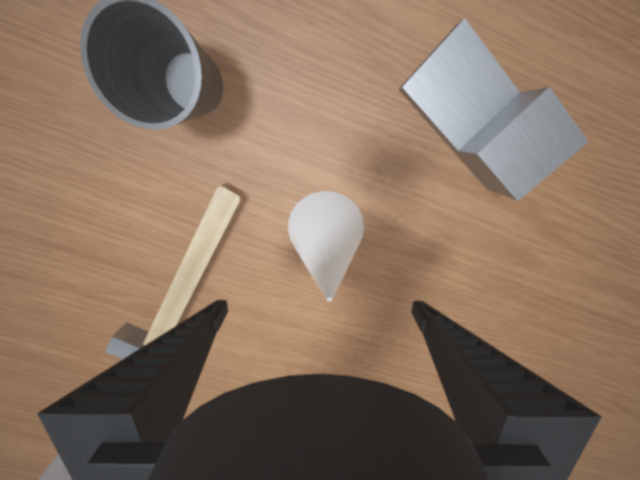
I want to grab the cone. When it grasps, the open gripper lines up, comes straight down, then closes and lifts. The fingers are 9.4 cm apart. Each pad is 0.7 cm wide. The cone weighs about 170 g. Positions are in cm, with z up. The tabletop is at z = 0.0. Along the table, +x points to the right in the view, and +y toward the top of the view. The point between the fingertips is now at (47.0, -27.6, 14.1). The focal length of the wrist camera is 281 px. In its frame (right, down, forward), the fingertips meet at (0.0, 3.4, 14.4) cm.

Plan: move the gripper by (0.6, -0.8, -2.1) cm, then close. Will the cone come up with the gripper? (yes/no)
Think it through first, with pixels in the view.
Open fingertips: (250, 296) and (408, 296)
Their height above the table: 11.9 cm
Way in: clear.
The fingers overlap it by 0.3 cm from their tips.
Width at the pads: 0.3 cm
Once gripped, the pads press on it about 15° from head-on.
Weight: about 170 g
Center of mass: (326, 240), 0.0 cm horizontally from the middle of where it's gripped
The pads can hold that.
Answer: yes

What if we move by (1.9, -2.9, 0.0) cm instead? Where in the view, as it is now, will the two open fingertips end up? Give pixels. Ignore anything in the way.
(268, 349) and (439, 350)

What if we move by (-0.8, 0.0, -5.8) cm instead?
(241, 256) and (375, 257)
